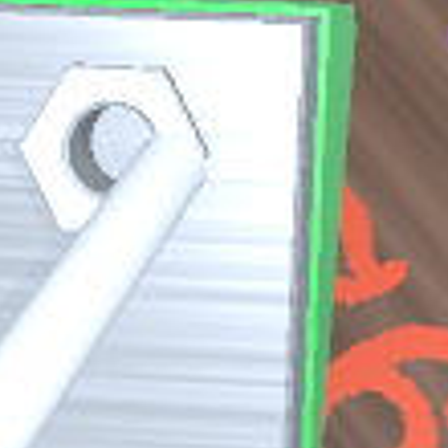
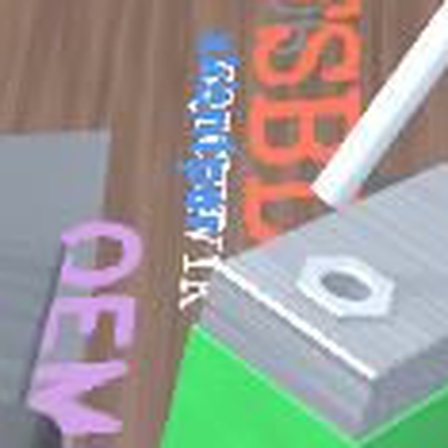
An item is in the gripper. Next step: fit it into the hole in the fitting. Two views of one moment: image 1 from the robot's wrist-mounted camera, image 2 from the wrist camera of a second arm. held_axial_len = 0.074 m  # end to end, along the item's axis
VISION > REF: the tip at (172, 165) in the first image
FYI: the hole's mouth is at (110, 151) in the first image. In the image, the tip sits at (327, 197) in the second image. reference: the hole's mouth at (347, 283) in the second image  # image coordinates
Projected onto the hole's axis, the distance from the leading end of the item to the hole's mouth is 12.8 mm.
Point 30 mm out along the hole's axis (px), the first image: (37, 183)
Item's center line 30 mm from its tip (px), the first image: (43, 350)
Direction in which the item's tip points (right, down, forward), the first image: [0.23, -0.31, 0.92]
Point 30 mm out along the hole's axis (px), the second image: (390, 134)
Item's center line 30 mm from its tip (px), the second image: (428, 58)
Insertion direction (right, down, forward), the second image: [-0.24, 0.91, 0.35]
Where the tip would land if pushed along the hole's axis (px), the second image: (310, 259)
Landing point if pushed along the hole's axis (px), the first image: (194, 152)
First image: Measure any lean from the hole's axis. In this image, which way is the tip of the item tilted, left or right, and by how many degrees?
Right, 10 degrees
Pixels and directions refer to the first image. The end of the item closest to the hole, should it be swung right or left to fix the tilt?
It should be swung left.
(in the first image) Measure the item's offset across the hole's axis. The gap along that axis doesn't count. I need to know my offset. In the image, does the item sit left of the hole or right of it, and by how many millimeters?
Right of it, 8 mm
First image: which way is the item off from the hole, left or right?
right
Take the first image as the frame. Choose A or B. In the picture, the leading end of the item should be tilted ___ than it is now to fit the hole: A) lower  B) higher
A
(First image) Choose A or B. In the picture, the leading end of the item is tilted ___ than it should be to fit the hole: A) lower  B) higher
B
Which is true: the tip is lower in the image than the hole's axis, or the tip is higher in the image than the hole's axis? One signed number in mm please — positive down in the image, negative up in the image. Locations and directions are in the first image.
0
